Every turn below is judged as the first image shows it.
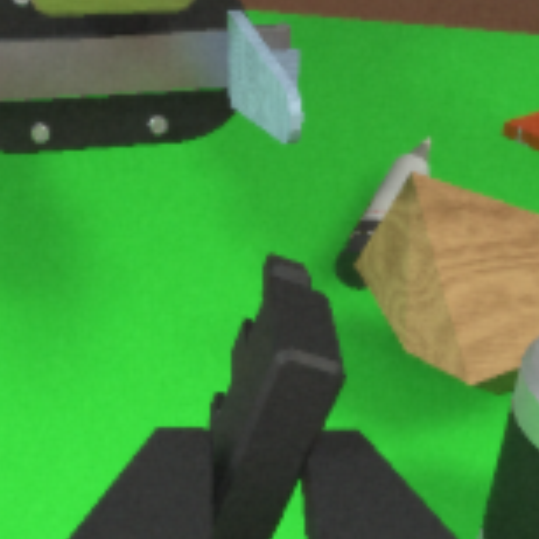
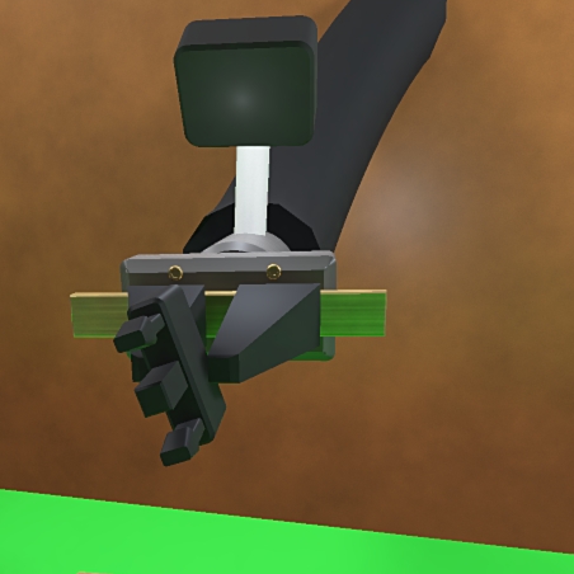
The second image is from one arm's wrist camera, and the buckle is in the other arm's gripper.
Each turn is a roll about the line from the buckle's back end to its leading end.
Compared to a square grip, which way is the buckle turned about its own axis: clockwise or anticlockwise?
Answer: Clockwise
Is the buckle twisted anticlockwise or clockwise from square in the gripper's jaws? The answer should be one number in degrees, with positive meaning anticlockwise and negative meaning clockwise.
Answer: -18
